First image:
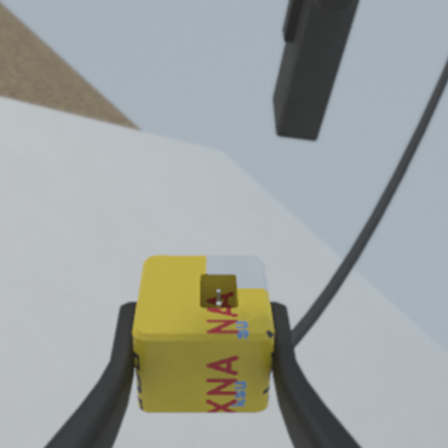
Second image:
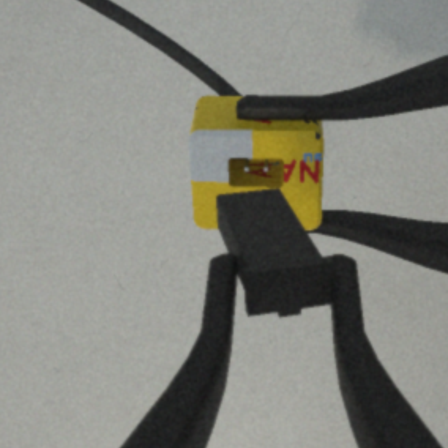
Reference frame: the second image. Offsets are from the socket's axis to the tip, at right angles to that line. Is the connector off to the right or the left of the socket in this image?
The left

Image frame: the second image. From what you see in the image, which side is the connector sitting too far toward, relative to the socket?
The left

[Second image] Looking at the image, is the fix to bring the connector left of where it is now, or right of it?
The fix is to bring it right.

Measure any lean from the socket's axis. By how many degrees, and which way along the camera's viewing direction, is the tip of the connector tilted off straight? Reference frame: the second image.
8° away from the camera

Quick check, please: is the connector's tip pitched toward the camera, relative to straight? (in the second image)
No

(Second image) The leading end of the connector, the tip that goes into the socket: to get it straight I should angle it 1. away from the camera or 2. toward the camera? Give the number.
2

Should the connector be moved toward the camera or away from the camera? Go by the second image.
away from the camera

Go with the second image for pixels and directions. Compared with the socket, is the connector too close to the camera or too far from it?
Too close

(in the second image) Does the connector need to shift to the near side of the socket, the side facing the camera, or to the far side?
far

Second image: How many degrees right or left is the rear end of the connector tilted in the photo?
14° right.

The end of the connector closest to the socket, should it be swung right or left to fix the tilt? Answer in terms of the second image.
It should be swung right.
